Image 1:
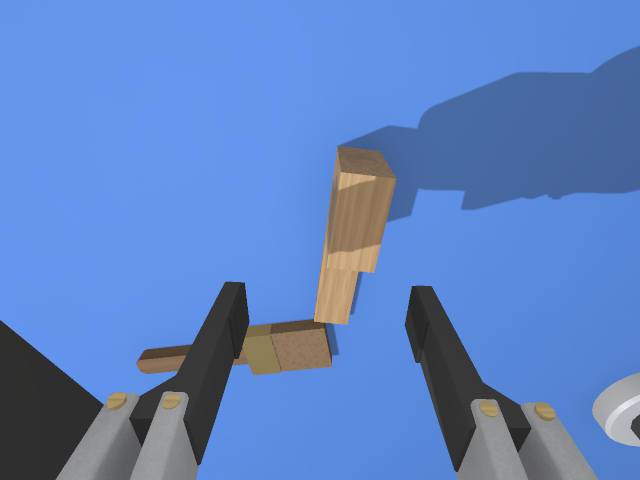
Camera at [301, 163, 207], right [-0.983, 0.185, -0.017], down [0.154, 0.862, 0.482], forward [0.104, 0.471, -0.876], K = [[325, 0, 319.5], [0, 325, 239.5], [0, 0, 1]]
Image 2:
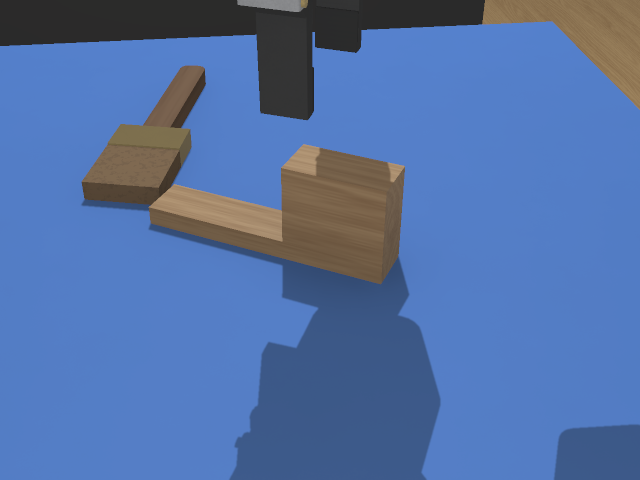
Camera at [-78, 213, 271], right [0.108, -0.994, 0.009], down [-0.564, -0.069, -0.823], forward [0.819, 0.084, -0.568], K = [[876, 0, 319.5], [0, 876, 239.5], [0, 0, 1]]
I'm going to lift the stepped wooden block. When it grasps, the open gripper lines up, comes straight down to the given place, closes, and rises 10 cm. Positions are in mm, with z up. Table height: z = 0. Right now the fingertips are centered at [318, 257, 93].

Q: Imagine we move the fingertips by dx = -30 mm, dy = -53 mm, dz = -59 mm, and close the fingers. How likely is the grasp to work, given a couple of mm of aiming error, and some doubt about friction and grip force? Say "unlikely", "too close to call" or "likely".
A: too close to call

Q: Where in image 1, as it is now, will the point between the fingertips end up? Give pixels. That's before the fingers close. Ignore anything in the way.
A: [366, 145]

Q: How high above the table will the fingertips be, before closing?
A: 34 mm

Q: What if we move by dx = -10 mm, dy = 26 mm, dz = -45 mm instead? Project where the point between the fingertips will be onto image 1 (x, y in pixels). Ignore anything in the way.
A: [350, 287]

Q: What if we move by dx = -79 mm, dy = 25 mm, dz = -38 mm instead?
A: [473, 275]
